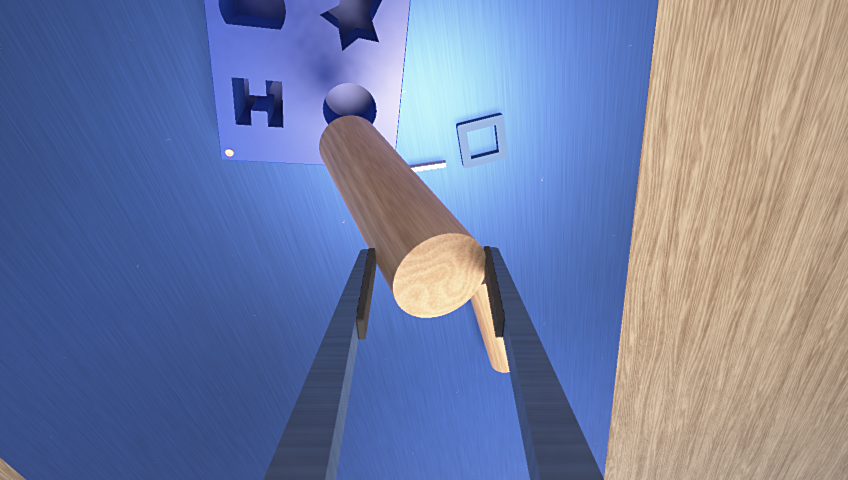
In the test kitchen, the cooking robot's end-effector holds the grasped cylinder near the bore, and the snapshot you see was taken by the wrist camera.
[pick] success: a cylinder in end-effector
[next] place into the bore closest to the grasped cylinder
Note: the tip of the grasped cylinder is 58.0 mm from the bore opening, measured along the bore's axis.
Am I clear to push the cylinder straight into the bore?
No. Tilt the cylinder's back end 13° left, pivoting on its tip. Shift the cylinder 0.0011 m right. Then slide it straight in.
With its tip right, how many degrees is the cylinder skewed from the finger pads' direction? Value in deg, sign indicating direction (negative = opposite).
-21
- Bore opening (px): (350, 110)
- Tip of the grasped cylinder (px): (350, 146)
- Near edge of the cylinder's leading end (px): (348, 115)
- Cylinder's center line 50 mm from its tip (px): (380, 189)
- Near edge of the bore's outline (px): (348, 83)
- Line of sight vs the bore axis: 17°
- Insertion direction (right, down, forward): [-0.15, -0.54, 0.83]
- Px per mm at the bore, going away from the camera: 1.7
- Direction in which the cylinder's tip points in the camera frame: [-0.36, -0.50, 0.78]
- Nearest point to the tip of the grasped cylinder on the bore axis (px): (352, 147)
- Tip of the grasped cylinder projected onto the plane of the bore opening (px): (348, 109)
